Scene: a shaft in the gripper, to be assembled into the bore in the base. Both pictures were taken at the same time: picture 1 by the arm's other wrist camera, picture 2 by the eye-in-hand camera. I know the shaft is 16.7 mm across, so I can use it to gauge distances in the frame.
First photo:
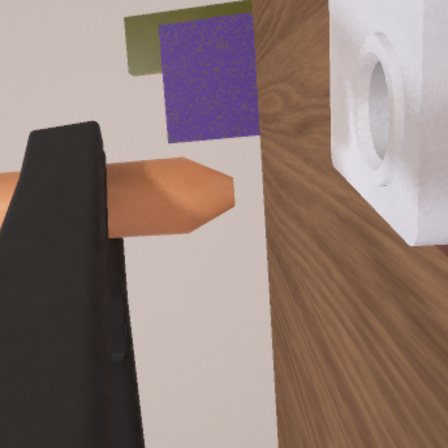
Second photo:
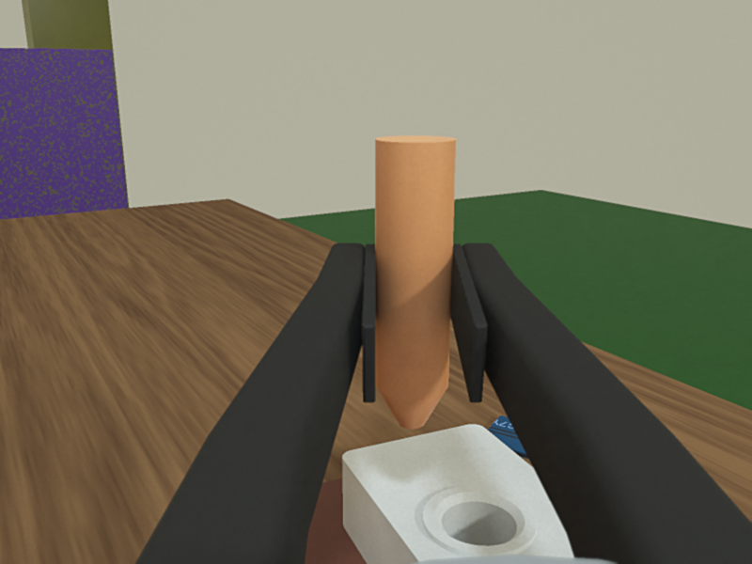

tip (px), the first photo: [233, 191]
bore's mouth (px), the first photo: [371, 111]
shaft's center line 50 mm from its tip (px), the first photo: [12, 207]
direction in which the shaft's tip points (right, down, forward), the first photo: [0.97, -0.07, -0.22]
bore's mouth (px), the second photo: [479, 517]
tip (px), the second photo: [411, 422]
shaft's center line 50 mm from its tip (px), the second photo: [414, 210]
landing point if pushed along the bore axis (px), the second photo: [409, 516]
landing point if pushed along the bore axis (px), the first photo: [361, 182]

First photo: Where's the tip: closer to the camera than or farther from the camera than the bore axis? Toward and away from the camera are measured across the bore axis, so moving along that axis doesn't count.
farther

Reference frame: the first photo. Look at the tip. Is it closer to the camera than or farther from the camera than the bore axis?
farther
